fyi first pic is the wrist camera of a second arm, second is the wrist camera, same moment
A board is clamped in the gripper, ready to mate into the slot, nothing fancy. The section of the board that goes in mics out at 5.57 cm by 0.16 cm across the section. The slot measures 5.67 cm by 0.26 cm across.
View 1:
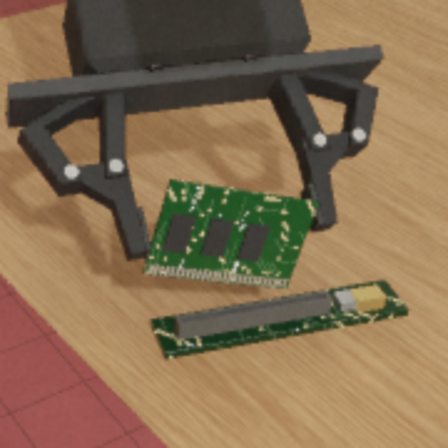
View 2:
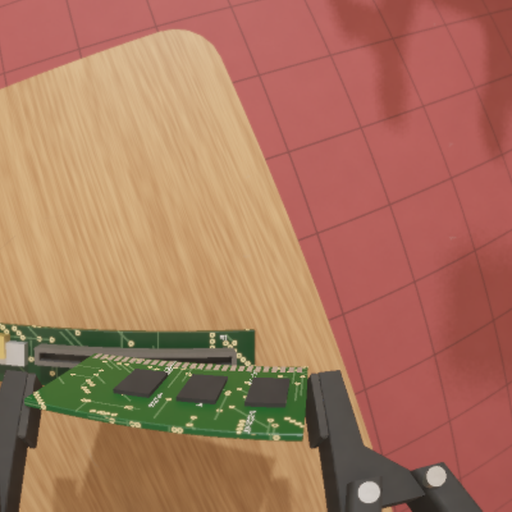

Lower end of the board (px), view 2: (196, 365)
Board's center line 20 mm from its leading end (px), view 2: (172, 397)
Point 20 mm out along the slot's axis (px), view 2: (127, 378)
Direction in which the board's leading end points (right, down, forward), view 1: [-0.26, 0.87, 0.41]
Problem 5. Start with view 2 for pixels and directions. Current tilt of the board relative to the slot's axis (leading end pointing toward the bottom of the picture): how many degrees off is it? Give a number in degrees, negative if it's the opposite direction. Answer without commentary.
-8
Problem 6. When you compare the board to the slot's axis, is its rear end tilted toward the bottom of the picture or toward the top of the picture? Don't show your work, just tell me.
Down
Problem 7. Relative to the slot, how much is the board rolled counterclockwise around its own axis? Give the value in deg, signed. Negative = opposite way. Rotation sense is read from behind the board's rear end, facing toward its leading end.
0
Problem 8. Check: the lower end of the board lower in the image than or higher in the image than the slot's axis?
Higher
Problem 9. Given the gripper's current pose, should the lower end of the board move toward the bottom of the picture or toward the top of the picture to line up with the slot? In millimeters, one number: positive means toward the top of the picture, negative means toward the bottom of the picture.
-3
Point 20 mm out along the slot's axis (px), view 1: (260, 264)
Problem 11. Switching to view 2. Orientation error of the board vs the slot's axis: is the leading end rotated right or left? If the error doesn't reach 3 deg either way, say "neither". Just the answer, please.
Right
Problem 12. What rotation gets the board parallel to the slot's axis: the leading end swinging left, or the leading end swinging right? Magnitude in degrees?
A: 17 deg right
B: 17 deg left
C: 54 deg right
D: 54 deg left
B
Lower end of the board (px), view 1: (216, 281)
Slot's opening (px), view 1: (254, 307)
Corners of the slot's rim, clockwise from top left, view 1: (180, 317), (324, 293), (327, 297), (182, 322)
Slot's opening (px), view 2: (133, 361)
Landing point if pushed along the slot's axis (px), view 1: (213, 320)
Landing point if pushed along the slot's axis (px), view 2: (193, 352)
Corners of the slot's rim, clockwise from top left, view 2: (38, 352), (232, 356), (231, 365), (39, 360)
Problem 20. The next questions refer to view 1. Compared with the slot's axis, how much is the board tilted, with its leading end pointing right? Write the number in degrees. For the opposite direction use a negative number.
-12
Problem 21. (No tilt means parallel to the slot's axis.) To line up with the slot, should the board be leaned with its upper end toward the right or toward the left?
Its upper end should be leaned toward the left.
